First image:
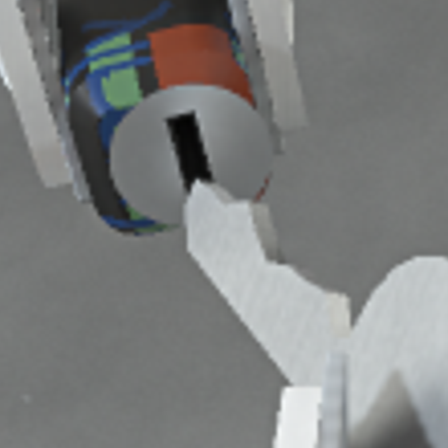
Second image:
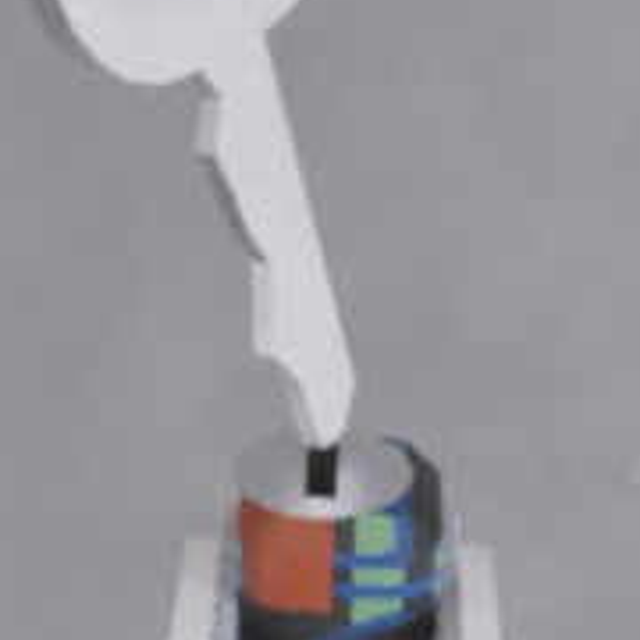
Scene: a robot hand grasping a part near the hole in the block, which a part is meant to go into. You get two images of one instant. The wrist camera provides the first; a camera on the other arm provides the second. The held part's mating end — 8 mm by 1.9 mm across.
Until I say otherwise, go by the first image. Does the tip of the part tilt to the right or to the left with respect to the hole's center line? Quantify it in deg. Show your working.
Tip at [200, 193]
30 mm back along its center line: [340, 365]
If it were straight, that would be at [240, 395]
The difference has a component of 104.9 px to the right
At about 13.26 px/mm, that's 104.9 / 13.26 = 7.9 mm
Its rear end leans asin(7.9 / 30) = 15° that way, so its tip points to the left
Answer: left, 15°

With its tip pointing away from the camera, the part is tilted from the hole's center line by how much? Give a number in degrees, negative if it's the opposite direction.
0

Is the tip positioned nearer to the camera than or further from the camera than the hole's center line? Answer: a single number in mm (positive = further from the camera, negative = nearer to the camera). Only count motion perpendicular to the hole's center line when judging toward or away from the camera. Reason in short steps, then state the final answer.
The first image: tip at [200, 193], hole at [191, 157]
The second image: tip at [323, 438], hole at [322, 470]
Let g be the gap along the axis, d the offset away from the first image's camera, and s the offset to the right in the first image
s ≈ 0.2 mm
In the first image it looks 3.2 mm out along the axis: 0.5 g + 0.87 d = 3.2
In the second image it looks 2.6 mm out along the axis: 0.87 g + 0.5 d + 0.04 s = 2.6
Solving: g = 1.3 mm, d = 2.9 mm
Answer: 2.9

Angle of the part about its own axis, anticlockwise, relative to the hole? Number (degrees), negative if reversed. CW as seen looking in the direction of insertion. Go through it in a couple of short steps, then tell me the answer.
Across its tip, its midline runs from [195, 206] to [205, 181]
Matched to the hole, that would run from [203, 205] to [197, 182]
So it's rolled about 36° clockwise
Answer: -36
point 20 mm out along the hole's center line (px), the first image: [216, 282]
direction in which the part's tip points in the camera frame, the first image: [-0.44, -0.50, 0.75]
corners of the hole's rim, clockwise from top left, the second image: [307, 443], [339, 444], [337, 499], [303, 498]
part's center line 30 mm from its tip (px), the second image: [222, 73]
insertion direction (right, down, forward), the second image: [-0.04, 0.86, 0.52]
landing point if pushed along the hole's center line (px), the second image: [323, 451]
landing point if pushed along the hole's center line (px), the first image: [199, 186]
